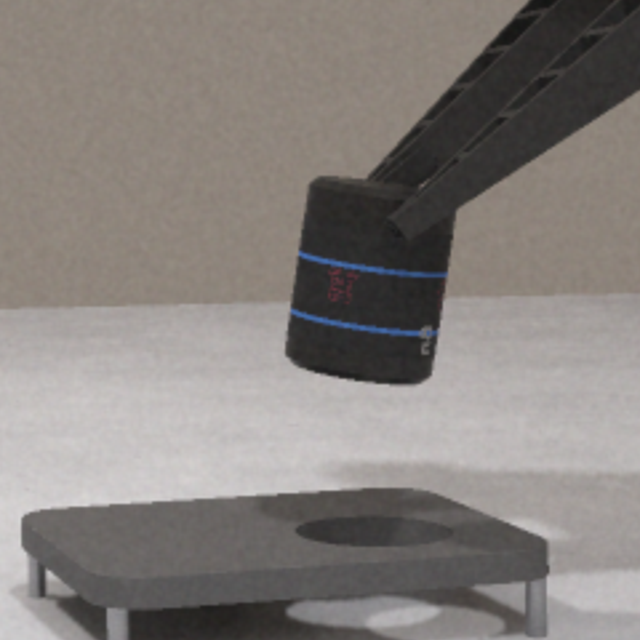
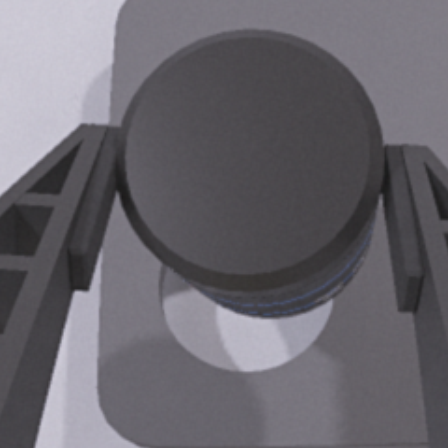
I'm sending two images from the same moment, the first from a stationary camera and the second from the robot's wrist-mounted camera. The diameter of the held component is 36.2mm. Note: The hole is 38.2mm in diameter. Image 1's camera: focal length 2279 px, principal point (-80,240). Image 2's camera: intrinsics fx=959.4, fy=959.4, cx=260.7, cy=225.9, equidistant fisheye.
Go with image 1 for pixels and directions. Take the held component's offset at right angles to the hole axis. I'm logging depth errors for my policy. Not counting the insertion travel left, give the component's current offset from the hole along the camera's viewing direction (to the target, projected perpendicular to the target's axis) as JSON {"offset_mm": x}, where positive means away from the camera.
{"offset_mm": 5}
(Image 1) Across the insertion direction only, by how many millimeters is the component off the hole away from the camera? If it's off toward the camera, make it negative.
+5 mm
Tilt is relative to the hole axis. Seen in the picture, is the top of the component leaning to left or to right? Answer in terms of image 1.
right
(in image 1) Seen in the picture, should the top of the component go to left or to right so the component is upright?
left
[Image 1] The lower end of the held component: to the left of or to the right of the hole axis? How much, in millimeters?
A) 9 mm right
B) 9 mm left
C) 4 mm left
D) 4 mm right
C
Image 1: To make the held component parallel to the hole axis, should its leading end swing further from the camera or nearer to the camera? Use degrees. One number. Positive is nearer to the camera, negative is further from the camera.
1
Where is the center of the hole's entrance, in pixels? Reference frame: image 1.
(373,531)
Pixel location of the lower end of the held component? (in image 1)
(356,371)
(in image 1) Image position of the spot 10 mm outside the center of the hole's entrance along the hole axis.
(373,490)
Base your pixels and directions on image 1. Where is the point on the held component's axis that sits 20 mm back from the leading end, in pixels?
(368,292)
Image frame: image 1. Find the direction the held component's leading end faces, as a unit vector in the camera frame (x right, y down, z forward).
[-0.12, 0.99, 0.11]
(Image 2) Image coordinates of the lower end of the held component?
(271,218)
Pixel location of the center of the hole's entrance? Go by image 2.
(246,284)
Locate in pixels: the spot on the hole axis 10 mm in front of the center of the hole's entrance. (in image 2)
(244,271)
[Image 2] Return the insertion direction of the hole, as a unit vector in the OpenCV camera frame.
[0.02, 0.32, 0.95]
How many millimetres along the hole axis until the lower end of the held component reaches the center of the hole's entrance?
39 mm
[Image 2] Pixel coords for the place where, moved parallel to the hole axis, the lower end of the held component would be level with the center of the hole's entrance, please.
(272,277)
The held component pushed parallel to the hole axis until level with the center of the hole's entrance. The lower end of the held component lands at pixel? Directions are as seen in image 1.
(358,527)
